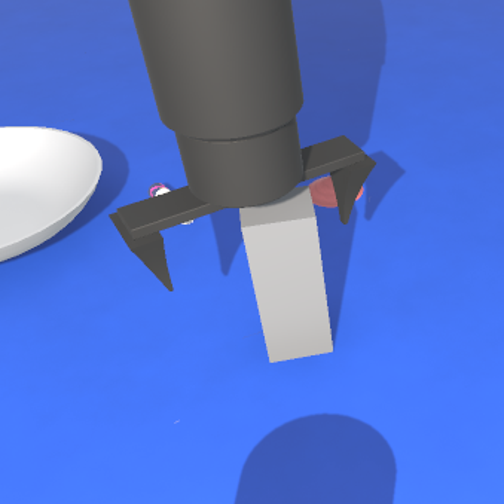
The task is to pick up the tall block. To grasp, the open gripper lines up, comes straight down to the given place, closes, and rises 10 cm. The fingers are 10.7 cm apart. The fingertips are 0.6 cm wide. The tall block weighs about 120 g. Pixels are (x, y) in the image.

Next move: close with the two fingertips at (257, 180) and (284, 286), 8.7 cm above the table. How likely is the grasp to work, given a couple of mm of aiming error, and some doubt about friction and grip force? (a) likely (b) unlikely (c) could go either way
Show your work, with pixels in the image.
Way in: clear.
The fingers overlap it by 1.7 cm from their tips.
Width at the pads: 3.3 cm
Once gripped, the pads press on it head-on.
Weight: about 120 g
Center of mass: (288, 277), 0.5 cm horizontally from the middle of where it's gripped
The pads can hold that.
Answer: a
